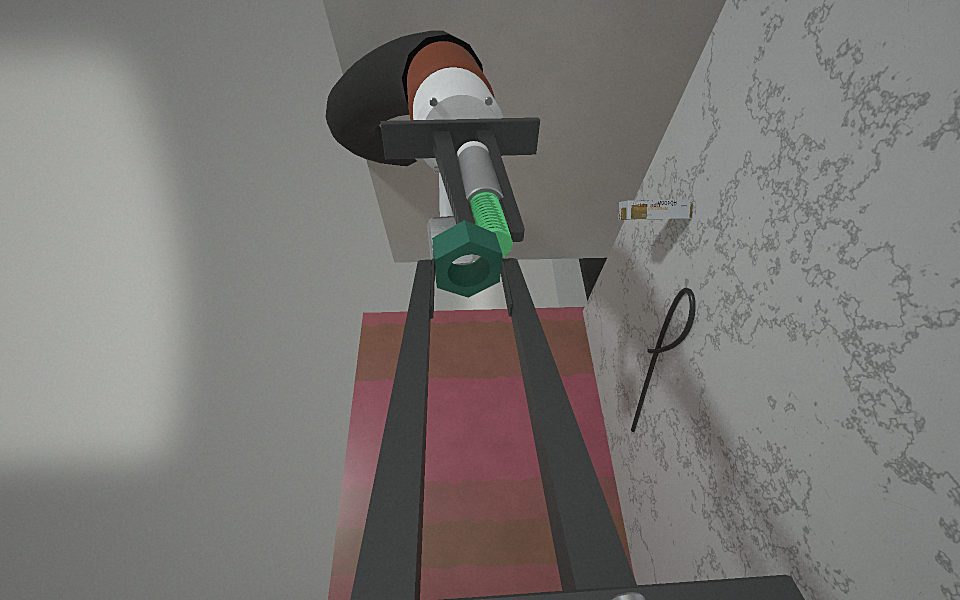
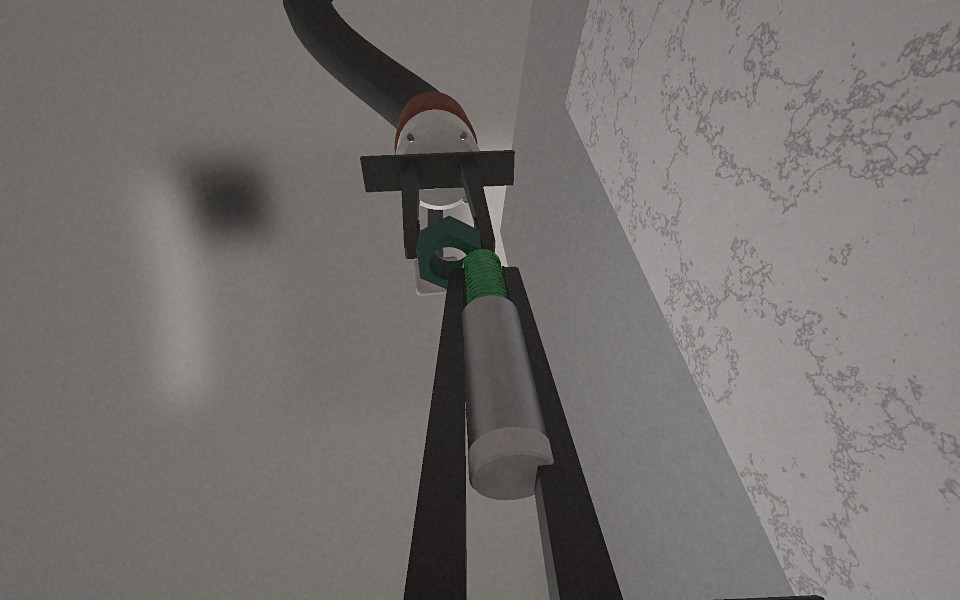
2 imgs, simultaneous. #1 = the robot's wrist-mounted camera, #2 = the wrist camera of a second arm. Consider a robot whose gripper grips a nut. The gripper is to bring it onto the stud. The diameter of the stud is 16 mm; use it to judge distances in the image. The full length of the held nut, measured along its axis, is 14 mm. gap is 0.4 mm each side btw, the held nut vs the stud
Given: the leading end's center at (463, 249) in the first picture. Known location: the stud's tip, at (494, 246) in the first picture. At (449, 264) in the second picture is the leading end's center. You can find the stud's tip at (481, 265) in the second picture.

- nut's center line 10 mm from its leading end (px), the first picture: (467, 265)
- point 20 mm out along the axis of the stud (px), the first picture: (501, 275)
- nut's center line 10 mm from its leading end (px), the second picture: (450, 250)
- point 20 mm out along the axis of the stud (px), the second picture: (477, 241)
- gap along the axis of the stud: 1.6 mm
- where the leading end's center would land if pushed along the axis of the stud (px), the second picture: (449, 266)
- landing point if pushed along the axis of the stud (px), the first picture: (463, 247)
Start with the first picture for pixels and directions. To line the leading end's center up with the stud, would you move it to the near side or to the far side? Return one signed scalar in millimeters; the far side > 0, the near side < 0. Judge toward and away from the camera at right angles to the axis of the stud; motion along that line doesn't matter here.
2.4
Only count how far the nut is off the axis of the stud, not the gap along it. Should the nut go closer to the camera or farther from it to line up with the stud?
Farther
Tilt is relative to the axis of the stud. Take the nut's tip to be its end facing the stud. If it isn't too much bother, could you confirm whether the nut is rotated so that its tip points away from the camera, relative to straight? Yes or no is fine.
No
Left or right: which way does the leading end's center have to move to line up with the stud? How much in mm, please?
right, 12.8 mm
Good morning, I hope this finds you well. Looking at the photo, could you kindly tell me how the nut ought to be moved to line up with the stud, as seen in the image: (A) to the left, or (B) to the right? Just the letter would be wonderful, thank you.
B
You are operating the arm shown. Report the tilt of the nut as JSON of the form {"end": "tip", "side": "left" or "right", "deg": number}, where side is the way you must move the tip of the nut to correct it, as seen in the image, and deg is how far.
{"end": "tip", "side": "right", "deg": 2.9}
